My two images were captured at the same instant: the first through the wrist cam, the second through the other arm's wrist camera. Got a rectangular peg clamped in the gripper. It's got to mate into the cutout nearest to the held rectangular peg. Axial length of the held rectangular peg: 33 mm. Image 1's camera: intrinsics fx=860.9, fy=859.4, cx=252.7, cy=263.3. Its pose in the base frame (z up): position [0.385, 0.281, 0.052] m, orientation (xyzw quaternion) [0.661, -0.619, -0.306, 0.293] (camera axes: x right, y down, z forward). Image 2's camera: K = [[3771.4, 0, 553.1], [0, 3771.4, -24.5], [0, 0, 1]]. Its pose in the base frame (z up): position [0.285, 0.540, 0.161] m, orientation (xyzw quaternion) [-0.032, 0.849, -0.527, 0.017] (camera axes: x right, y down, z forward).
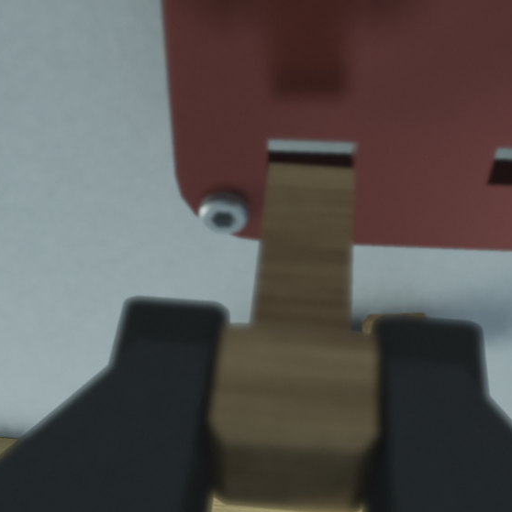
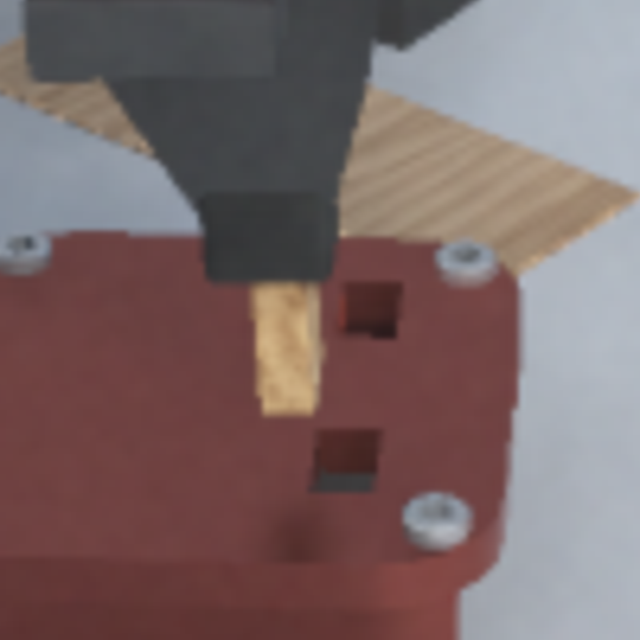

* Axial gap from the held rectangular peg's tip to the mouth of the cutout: 7.5 mm
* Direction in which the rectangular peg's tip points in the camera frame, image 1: [0.09, -0.74, 0.66]
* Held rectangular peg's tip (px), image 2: [292, 386]
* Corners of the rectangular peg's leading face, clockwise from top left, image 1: [269, 161], [354, 167], [350, 199], [268, 193]
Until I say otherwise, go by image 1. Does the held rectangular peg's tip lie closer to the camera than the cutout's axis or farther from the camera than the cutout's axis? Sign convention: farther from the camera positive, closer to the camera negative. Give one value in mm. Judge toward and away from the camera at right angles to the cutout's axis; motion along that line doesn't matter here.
-4.3
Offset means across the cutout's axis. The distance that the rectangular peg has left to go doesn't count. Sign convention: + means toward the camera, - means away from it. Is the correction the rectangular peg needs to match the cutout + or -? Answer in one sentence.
The correction is -.
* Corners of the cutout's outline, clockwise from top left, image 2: [318, 428], [382, 430], [373, 493], [307, 491]
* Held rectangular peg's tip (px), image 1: [310, 180]
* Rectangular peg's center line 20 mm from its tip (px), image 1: [299, 341]
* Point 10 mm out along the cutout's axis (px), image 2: [343, 359]
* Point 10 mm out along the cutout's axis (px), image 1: [311, 228]
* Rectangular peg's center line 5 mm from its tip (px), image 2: [289, 336]
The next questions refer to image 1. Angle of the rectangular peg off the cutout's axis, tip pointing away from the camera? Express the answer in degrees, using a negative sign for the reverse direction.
+2
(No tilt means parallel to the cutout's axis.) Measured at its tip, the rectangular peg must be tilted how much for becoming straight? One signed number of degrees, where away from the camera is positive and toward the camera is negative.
-2°
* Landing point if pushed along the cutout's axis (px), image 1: [310, 130]
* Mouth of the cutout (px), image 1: [311, 160]
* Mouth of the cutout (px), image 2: [345, 460]
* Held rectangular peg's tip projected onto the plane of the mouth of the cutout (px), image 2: [295, 461]
